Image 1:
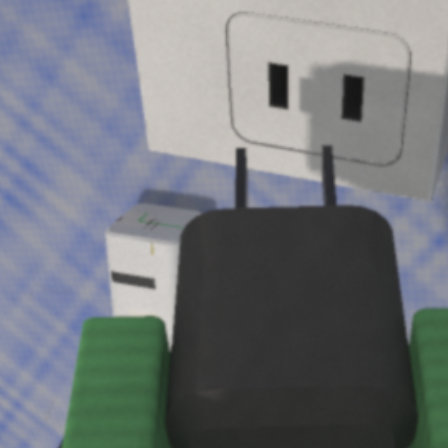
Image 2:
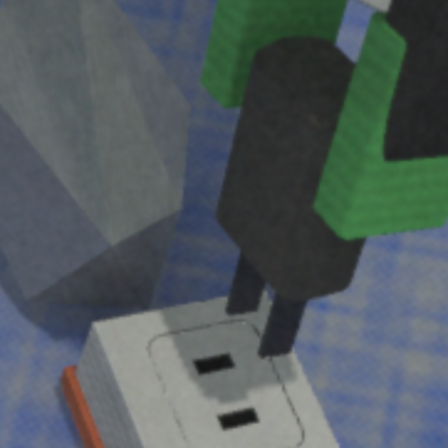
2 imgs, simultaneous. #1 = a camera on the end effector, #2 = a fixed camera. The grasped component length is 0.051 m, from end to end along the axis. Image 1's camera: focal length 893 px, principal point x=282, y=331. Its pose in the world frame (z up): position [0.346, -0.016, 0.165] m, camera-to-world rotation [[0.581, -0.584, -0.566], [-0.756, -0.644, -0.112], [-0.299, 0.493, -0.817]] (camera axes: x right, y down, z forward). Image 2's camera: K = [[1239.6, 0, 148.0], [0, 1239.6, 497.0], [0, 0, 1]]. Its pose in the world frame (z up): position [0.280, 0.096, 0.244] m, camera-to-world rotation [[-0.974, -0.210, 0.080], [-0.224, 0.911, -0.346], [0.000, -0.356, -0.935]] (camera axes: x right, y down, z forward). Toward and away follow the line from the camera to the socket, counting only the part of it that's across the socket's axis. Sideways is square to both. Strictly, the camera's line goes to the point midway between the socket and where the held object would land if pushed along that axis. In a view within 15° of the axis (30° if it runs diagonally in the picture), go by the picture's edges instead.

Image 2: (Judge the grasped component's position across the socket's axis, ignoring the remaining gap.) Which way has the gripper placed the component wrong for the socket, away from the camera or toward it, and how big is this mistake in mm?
Away from the camera, 0.9 mm.
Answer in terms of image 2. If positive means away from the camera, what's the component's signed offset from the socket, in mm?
+0.9 mm
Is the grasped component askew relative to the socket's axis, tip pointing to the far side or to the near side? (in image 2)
Near side
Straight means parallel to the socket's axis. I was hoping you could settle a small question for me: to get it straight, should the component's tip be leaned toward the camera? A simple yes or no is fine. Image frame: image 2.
No
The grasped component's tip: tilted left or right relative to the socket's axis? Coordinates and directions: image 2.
Right
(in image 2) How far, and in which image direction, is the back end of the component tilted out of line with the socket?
11° to the left
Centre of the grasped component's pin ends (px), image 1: x=284, y=161
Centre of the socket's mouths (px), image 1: x=315, y=92
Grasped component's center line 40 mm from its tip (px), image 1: x=290, y=373
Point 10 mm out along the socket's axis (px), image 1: x=297, y=124
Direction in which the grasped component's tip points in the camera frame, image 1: [-0.02, -0.77, 0.64]
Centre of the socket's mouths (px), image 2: x=226, y=391
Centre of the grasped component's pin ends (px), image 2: x=256, y=333
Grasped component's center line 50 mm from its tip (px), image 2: x=331, y=79
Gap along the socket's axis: 19.3 mm
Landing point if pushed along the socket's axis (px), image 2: x=226, y=386
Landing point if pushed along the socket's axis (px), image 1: x=320, y=95
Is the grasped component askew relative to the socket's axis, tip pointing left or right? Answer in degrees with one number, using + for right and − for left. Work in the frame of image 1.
-19
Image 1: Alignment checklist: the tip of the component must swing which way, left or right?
right
